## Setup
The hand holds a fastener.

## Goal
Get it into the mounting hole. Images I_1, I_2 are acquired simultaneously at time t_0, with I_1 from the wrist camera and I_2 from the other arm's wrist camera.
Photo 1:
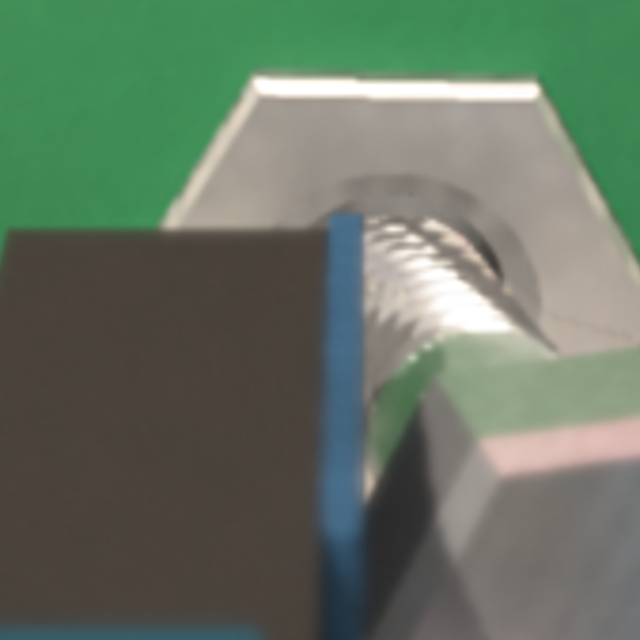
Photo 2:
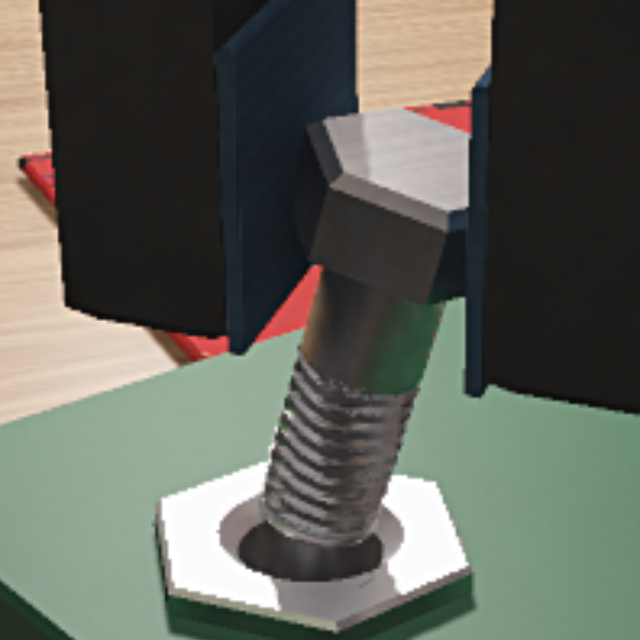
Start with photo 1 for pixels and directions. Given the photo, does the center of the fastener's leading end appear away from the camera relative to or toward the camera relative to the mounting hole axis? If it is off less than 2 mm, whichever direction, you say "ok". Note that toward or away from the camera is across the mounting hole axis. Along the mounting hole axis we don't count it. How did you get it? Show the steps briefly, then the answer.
Photo 1: tip at (391, 305), mounting hole at (391, 316)
Photo 2: tip at (316, 512), mounting hole at (311, 532)
Let g be the gap along the axis, d the offset away from photo 1's camera, and s the offset to the right in photo 1
s ≈ 0.0 mm
In photo 1 it looks -0.4 mm out along the axis: 0.37 g + 0.93 d = -0.4
In photo 2 it looks 1.3 mm out along the axis: 0.86 g - 0.49 d - 0.16 s = 1.3
Solving: g = 1.0 mm, d = -0.8 mm
So: ok

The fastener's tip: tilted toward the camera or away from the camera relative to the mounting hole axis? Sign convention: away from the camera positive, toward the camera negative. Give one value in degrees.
-1

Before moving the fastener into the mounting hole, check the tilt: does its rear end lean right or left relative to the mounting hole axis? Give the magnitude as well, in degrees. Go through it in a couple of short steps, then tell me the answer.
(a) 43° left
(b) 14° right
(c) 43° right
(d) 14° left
Tip at (391, 305)
20 mm back along its center line: (545, 534)
If it were straight, that would be at (398, 533)
The difference has a component of 147.1 px right
At about 31.27 px/mm, that's 147.1 / 31.27 = 4.7 mm
Its rear end leans asin(4.7 / 20) = 14° that way, so its tip points left
So: b
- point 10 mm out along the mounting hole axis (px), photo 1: (394, 418)
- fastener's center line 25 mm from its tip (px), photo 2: (418, 172)
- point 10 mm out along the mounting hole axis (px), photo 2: (314, 391)
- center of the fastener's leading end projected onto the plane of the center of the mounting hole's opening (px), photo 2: (316, 525)
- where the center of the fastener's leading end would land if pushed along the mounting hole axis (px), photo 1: (391, 296)
